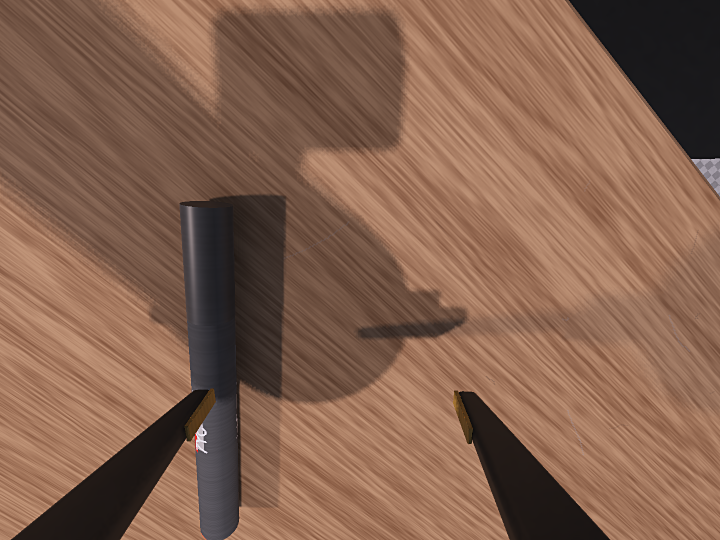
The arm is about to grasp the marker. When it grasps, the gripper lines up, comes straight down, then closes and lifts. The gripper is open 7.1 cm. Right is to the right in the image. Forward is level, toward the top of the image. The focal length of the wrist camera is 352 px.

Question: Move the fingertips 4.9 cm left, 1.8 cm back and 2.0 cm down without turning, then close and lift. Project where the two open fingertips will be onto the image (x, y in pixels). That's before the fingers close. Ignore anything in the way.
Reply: (111, 401) and (301, 403)

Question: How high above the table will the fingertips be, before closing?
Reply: 1.4 cm

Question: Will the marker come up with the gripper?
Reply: No
